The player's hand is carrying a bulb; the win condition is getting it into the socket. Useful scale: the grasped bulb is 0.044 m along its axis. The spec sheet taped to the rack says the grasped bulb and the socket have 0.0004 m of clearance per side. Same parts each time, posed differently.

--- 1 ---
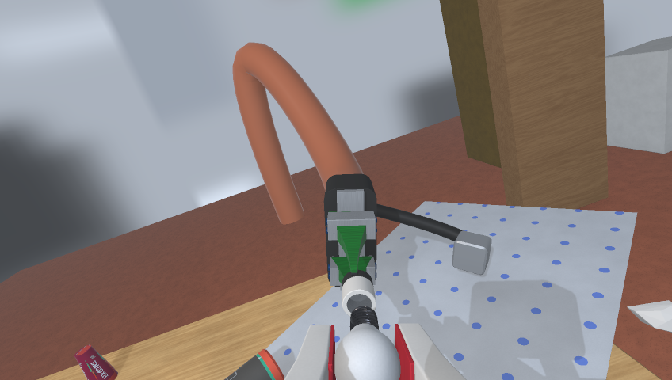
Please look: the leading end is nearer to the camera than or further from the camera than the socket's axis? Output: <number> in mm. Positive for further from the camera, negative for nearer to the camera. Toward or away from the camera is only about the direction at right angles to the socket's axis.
-9.5

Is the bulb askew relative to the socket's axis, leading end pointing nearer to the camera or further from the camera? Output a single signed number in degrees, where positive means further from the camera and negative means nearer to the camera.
+1
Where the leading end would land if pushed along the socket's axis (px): (360, 290)
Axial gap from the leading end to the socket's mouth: 23.5 mm

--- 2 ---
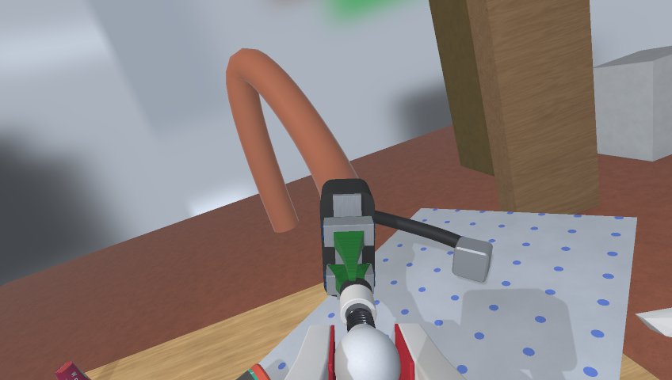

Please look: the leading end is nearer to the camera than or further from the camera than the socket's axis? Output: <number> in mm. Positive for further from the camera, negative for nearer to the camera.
-6.0

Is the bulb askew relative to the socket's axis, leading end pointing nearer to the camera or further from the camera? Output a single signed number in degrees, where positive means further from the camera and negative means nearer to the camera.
+3
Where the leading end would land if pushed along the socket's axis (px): (358, 305)
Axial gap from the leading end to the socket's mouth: 12.0 mm

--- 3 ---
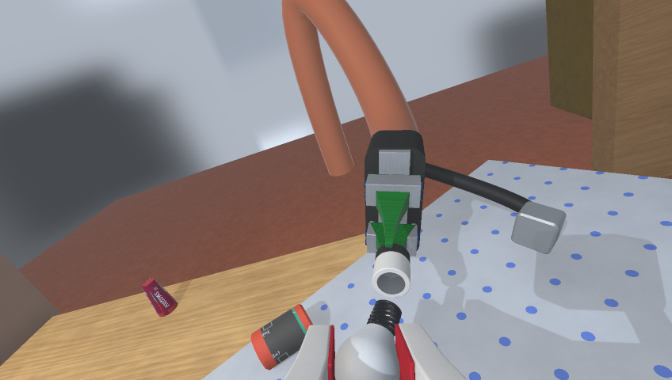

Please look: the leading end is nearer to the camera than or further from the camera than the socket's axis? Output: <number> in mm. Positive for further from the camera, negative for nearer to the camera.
+2.2

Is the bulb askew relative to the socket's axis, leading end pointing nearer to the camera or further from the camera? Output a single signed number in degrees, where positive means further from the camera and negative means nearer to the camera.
-12
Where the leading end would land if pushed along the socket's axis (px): (390, 286)
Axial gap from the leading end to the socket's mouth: 15.5 mm

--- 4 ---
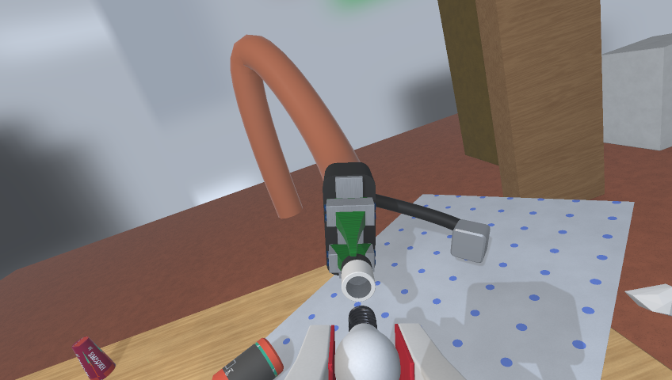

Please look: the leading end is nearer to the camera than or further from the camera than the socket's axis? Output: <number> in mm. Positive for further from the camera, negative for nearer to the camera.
0.0

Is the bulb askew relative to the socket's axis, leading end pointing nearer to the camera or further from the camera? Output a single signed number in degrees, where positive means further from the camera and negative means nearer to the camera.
0
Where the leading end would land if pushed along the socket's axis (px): (358, 287)
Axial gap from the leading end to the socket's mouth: 26.1 mm
